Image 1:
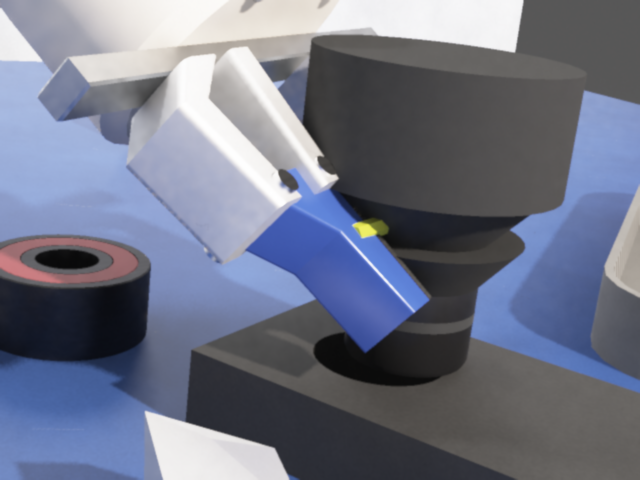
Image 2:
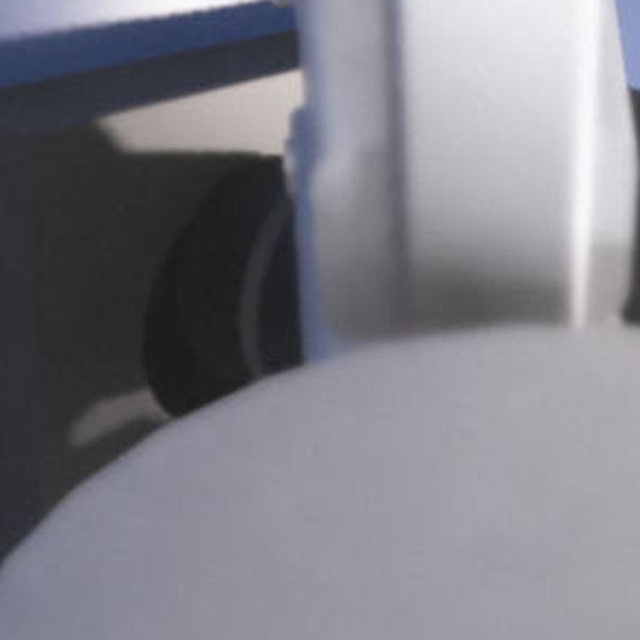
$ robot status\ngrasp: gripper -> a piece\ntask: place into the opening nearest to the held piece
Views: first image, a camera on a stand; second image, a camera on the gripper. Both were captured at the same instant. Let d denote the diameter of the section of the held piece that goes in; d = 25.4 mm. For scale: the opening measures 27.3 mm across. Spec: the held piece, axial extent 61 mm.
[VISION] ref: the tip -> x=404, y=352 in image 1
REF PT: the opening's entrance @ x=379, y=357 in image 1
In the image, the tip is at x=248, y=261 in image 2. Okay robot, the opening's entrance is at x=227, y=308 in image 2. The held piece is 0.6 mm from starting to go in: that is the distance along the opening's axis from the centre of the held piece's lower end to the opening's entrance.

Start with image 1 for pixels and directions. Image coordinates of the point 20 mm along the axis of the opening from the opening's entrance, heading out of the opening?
x=392, y=263

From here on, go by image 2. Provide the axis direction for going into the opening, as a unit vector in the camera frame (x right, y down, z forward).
[-0.78, -0.22, 0.58]

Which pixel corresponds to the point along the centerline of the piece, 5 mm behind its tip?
x=283, y=272

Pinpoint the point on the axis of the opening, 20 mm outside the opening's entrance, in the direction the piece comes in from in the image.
x=375, y=359

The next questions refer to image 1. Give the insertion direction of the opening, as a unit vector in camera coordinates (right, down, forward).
[-0.11, 0.95, 0.28]

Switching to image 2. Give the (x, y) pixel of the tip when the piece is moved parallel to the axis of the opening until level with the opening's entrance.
x=244, y=260

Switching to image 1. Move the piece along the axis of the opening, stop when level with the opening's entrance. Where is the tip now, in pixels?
x=404, y=355

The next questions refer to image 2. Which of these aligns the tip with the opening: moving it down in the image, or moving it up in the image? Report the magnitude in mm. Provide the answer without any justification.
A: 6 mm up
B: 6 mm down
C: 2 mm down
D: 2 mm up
B

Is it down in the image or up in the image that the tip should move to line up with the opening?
Down

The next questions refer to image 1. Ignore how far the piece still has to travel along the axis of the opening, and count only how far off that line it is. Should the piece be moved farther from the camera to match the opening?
No

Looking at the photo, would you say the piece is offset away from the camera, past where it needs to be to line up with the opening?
Yes
